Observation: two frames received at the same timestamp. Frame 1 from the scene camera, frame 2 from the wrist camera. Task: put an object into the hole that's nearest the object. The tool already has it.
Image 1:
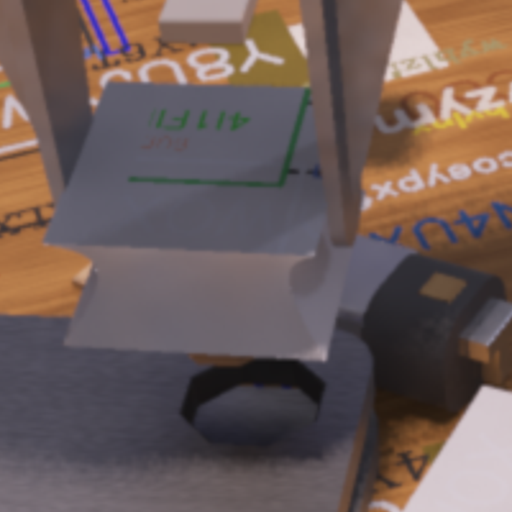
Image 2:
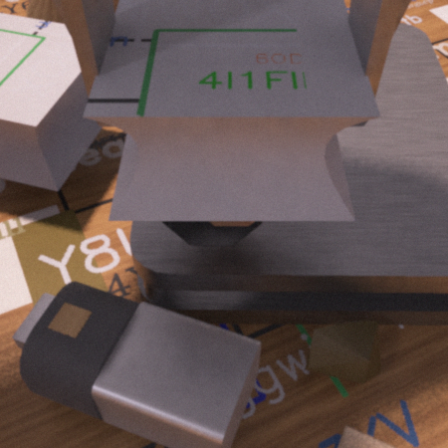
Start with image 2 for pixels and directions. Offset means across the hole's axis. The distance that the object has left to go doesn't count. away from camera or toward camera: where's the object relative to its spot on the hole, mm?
toward camera, 7 mm

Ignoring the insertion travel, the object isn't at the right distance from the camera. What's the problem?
It's too close to the camera.

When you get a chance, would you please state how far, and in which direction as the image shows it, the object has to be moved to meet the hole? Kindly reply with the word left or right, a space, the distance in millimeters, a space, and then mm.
left 5 mm

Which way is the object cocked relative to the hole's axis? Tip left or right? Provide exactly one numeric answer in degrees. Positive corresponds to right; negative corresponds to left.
0.8

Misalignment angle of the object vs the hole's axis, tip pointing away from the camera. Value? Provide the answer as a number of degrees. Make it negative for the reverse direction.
-3.0

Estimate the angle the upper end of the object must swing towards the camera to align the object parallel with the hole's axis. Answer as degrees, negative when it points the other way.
3.0

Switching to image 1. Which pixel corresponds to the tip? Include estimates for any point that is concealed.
(228, 331)

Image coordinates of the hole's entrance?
(253, 398)

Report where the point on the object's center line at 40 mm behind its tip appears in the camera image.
(205, 168)

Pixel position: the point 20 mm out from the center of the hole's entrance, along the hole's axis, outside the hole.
(242, 317)

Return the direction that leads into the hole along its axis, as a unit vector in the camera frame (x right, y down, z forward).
[0.10, 0.81, 0.57]

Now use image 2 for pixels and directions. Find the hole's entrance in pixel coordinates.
(212, 207)

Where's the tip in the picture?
(231, 197)

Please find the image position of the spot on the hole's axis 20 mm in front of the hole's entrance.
(211, 152)

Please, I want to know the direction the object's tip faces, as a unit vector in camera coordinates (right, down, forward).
[0.00, 0.66, 0.75]

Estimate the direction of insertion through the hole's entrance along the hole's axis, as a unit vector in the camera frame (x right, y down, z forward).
[-0.01, 0.62, 0.78]

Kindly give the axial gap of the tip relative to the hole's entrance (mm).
11 mm

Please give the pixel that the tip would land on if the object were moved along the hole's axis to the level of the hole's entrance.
(231, 226)

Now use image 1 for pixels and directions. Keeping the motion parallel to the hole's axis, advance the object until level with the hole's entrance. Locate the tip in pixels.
(234, 374)

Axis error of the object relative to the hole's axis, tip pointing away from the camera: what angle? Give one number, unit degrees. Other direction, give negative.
3.1
